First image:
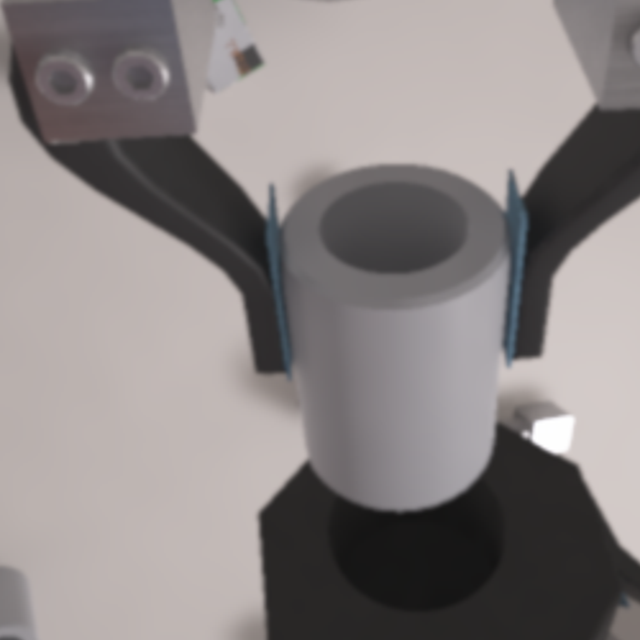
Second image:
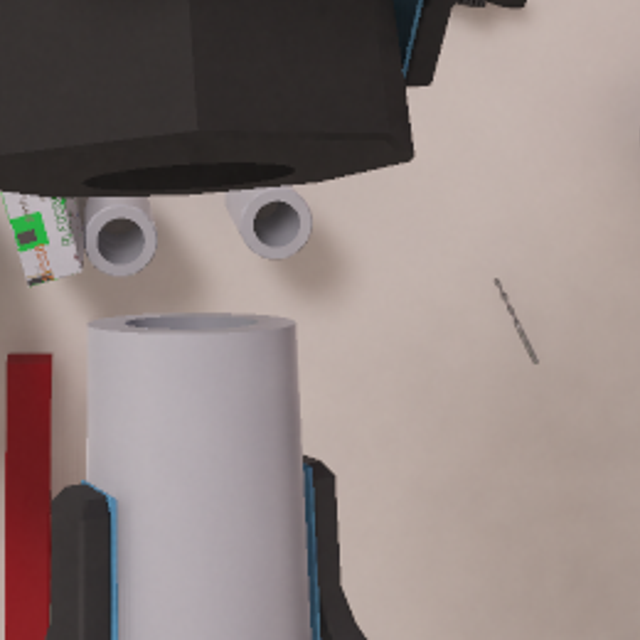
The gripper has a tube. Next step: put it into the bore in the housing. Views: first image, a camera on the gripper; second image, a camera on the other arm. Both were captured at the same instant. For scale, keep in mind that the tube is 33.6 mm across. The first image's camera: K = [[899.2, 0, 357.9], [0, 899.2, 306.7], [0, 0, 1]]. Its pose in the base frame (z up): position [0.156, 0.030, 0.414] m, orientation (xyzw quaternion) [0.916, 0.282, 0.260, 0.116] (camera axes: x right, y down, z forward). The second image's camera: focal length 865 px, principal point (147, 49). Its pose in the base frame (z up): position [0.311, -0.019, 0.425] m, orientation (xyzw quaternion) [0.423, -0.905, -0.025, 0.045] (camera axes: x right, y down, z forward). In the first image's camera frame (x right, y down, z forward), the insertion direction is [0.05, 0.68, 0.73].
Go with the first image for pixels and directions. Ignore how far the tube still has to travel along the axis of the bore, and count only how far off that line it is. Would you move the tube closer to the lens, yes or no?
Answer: Yes
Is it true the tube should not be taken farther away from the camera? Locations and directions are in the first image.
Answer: Yes
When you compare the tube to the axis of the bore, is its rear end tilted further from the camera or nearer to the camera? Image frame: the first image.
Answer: Further
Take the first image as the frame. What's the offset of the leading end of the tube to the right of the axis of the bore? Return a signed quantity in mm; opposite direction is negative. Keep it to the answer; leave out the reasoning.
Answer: -2.9
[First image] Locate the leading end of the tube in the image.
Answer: (398, 430)
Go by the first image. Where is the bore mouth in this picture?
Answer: (416, 526)
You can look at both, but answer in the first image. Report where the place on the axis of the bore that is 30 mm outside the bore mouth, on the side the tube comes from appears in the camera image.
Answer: (415, 435)
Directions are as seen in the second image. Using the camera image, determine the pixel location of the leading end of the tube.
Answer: (190, 322)
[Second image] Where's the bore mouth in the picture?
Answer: (189, 178)
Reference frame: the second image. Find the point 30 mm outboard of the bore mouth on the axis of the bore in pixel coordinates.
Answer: (202, 377)
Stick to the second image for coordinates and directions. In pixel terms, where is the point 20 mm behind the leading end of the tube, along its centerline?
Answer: (194, 455)
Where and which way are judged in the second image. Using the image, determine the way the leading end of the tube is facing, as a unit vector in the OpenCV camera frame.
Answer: [-0.01, -0.98, 0.21]
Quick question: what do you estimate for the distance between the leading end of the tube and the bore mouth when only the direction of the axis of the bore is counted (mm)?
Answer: 22.3
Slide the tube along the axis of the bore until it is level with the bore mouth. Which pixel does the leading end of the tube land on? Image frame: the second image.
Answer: (182, 183)
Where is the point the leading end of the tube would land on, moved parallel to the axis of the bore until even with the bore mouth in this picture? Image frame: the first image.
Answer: (400, 496)
